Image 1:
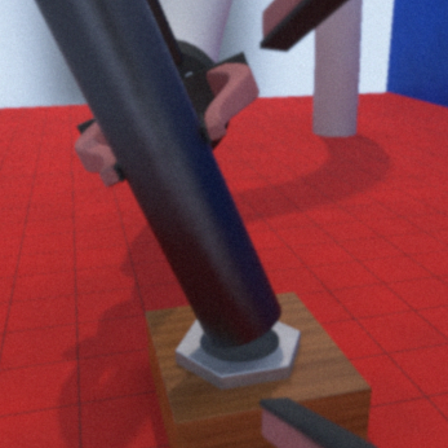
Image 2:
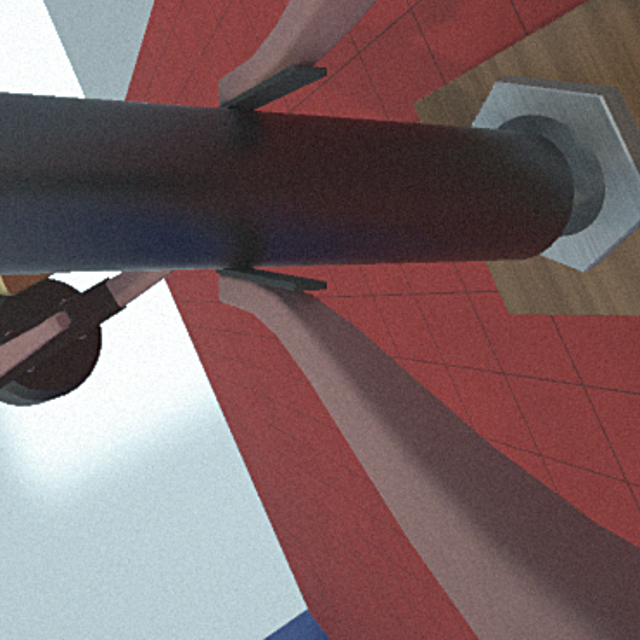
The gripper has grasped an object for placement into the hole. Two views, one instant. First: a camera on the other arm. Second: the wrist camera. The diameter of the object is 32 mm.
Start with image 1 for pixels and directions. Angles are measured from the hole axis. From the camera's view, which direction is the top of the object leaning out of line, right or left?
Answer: Left

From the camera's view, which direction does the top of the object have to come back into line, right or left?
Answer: Right

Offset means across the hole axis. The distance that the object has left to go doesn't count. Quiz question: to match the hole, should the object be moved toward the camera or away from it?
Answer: Away from it

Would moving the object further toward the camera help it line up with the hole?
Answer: No

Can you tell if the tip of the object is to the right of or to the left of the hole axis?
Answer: Right

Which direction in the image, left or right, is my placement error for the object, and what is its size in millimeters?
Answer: Right, 1.9 mm

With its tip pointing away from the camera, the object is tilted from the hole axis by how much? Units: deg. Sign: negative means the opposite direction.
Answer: +1

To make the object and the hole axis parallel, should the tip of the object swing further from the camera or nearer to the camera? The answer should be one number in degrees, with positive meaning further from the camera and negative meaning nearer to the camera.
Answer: -1
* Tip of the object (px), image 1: (244, 323)
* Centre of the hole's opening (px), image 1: (239, 340)
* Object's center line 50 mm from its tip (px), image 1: (192, 212)
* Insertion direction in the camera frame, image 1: [0.00, 0.92, 0.39]
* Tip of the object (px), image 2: (512, 196)
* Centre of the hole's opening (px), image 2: (538, 177)
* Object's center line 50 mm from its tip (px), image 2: (339, 192)
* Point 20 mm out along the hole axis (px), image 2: (479, 206)
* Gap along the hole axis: 8.4 mm
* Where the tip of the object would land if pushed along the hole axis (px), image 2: (536, 184)
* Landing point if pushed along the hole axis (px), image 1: (244, 341)

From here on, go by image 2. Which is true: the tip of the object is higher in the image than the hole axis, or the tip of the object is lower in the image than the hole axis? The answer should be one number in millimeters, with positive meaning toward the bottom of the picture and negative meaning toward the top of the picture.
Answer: +1.3

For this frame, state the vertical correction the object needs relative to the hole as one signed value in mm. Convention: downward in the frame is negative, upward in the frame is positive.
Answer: +1.3 mm
